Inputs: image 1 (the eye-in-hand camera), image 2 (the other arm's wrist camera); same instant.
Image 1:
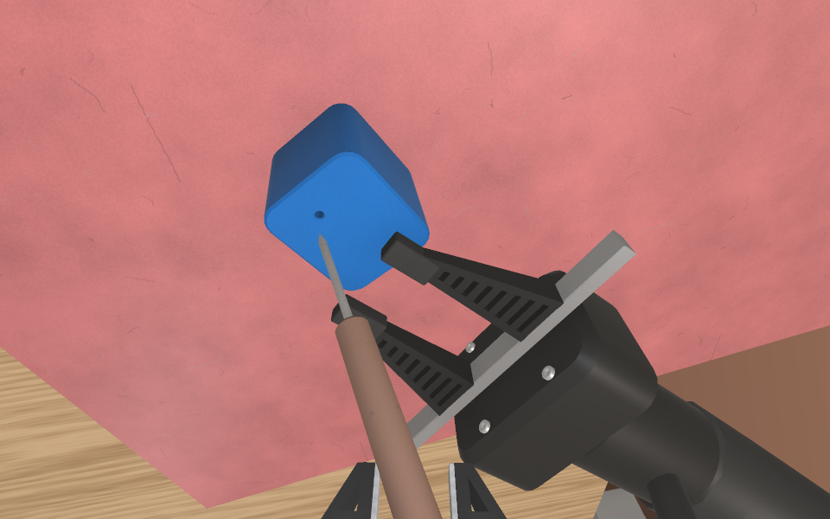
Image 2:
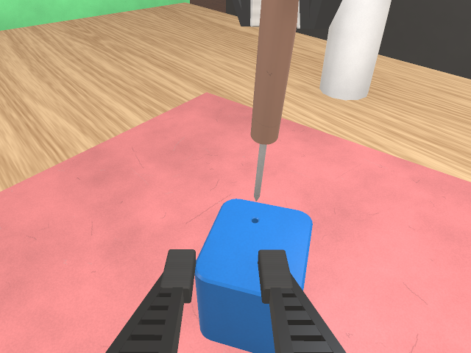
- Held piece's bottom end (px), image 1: [319, 234]
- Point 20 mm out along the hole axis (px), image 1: [320, 252]
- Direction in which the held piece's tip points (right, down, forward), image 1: [-0.35, -0.68, 0.64]
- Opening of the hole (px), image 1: [319, 215]
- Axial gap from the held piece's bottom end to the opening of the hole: 10.8 mm
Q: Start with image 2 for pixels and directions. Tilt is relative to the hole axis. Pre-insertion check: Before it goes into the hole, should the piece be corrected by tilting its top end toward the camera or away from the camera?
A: Its top end should be tilted 14° away from the camera.
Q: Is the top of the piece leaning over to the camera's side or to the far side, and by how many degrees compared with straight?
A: To the camera's side, 14 degrees.
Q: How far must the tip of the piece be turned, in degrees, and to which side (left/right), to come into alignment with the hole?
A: 2 degrees, right
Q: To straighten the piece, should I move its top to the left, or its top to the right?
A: Top to the left
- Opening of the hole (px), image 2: [254, 220]
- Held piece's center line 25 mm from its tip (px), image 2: [261, 160]
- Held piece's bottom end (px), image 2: [256, 201]
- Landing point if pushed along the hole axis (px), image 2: [255, 219]
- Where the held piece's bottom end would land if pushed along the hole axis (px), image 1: [319, 215]
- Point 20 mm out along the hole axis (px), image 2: [257, 183]
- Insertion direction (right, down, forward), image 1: [-0.16, -0.61, 0.77]
